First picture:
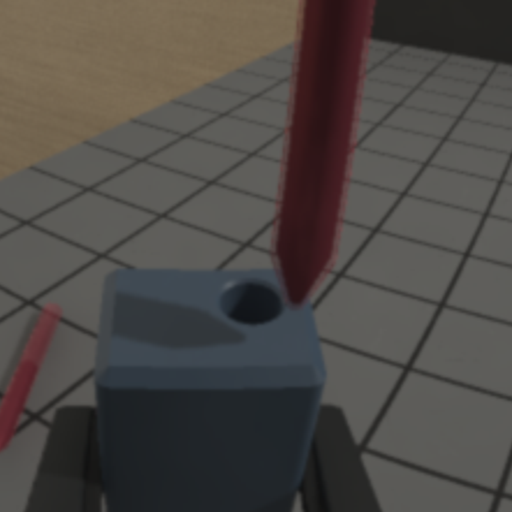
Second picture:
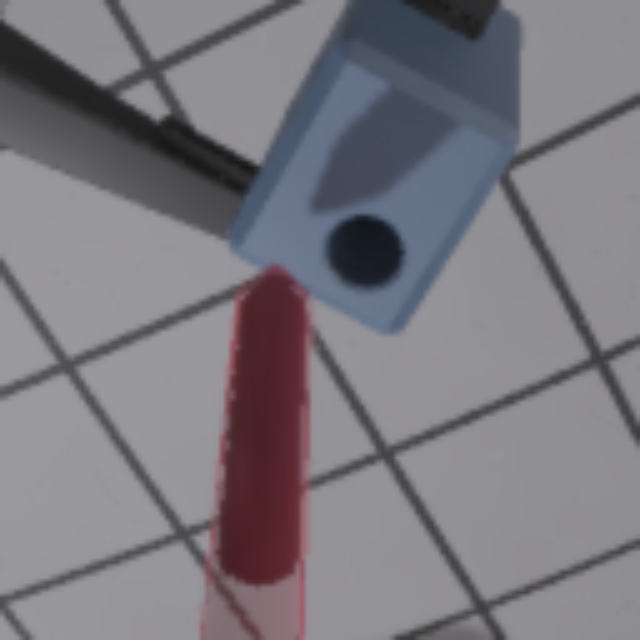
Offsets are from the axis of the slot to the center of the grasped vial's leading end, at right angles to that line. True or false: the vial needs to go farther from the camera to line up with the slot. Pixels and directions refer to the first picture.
True
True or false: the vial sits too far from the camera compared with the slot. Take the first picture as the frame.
False
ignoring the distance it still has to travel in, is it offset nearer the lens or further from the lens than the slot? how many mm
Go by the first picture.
nearer the lens, 7.1 mm
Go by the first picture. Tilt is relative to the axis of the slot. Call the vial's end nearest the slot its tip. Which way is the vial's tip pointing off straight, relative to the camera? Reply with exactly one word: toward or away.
toward
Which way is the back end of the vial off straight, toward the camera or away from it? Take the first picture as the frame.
Away from the camera, by 10°.
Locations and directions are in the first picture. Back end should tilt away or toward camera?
toward
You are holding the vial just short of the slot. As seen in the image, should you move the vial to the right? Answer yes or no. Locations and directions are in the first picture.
No
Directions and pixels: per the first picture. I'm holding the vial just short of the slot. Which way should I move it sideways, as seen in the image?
Left.
